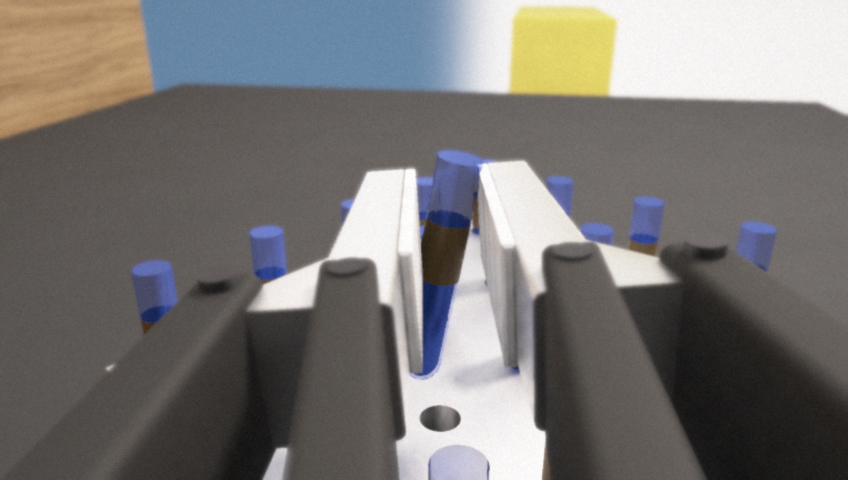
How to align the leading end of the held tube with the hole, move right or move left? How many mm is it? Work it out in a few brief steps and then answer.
Tip at (418, 375), hole at (440, 418)
Gap along the axis ≈ 11.2 mm
Pushed straight in, it lands at (418, 418)
Its miss has a component of 22.1 px left
Scale that way ≈ 4.52 px/mm
Offset = 22.1 / 4.52 = 4.9 mm
So: 4.9 mm right
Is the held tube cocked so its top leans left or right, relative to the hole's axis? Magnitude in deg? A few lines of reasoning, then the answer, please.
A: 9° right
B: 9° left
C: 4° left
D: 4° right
Tip at (418, 375)
30 mm back along its center line: (442, 250)
If it were straight, that would be at (417, 247)
The difference has a component of 25.0 px right
At about 5.1 px/mm, that's 25.0 / 5.1 = 4.9 mm
Its top leans asin(4.9 / 30) = 9° that way, so its tip points left
So: A
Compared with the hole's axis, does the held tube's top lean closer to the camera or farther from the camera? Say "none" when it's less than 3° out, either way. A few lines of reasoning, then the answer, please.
Tip at (418, 375)
30 mm back along its center line: (442, 250)
If it were straight, that would be at (417, 247)
The difference has a component of 1.2 px closer to the camera
At about 2.02 px/mm, that's 1.2 / 2.02 = 0.6 mm
Its top leans asin(0.6 / 30) = 1° that way, so its tip points farther from the camera
So: none
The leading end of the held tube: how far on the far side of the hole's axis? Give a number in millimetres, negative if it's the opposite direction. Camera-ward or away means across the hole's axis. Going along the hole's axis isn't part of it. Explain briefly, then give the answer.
Tip at (418, 375), hole at (440, 418)
Gap along the axis ≈ 11.2 mm
Pushed straight in, it lands at (418, 418)
Its miss has a component of 0.5 px closer to the camera
Scale that way ≈ 2.9 px/mm
Offset = 0.5 / 2.9 = 0.2 mm
So: -0.2
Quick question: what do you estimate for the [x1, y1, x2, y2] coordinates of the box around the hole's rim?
[419, 405, 461, 431]
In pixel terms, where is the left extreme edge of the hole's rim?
(419, 417)
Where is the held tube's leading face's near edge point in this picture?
(417, 381)
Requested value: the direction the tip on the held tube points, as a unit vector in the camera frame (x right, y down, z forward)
[-0.17, 0.90, 0.40]
